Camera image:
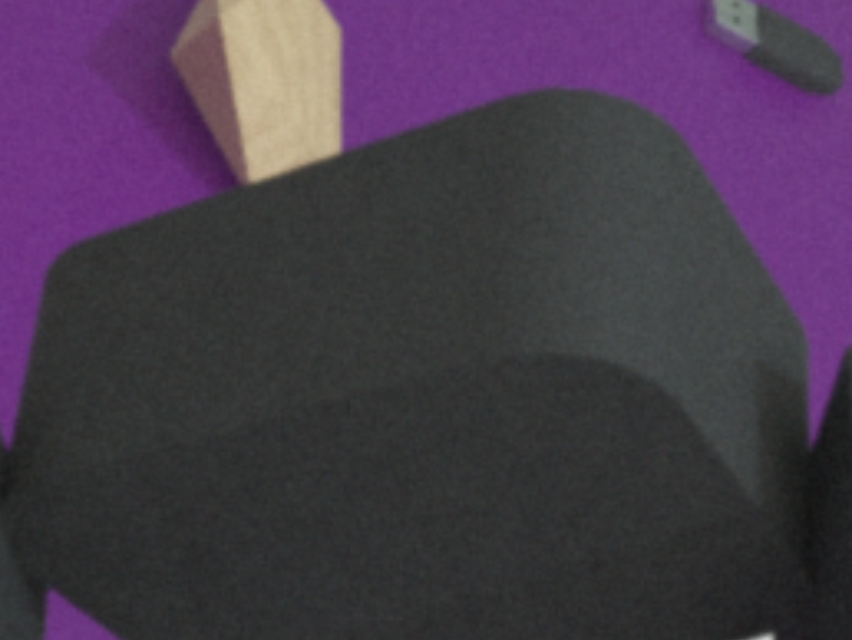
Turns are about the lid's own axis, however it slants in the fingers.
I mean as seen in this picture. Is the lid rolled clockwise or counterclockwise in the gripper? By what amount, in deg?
counterclockwise, 30°
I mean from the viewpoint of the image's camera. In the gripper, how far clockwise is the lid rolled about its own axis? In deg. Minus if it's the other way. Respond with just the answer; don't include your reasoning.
-30
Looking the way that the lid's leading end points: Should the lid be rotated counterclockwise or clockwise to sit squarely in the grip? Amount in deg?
clockwise, 30°
